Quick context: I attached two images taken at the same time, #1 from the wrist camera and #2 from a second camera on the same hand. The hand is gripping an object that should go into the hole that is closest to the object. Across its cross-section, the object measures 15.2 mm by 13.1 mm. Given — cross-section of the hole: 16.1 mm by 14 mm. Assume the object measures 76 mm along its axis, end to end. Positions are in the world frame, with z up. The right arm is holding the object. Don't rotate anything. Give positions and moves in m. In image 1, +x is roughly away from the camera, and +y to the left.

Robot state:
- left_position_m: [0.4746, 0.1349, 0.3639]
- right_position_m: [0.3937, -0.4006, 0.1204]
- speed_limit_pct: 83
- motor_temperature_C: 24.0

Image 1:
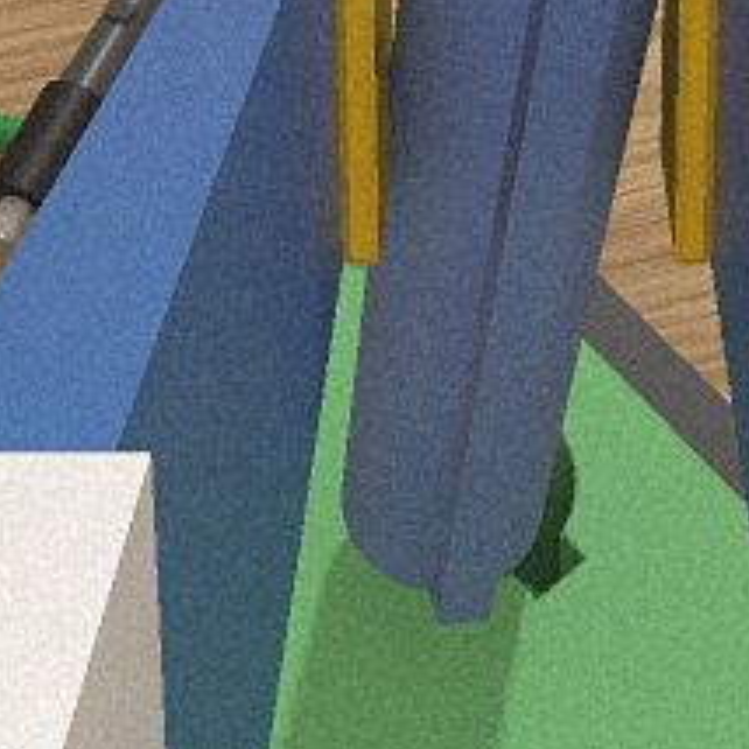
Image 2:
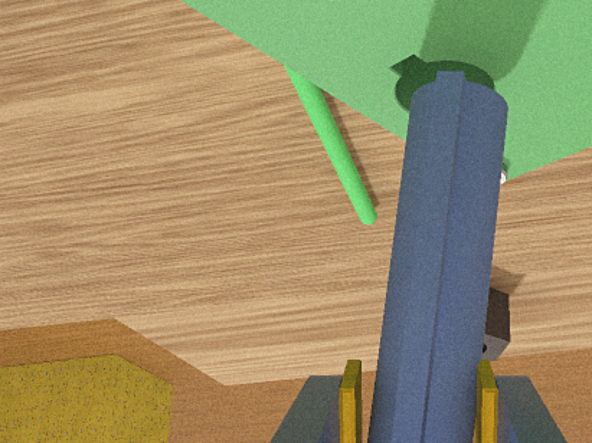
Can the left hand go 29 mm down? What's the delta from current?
[0.0000, 0.0000, -0.0290]
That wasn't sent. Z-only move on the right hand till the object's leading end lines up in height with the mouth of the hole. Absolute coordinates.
[0.3937, -0.4006, 0.1158]
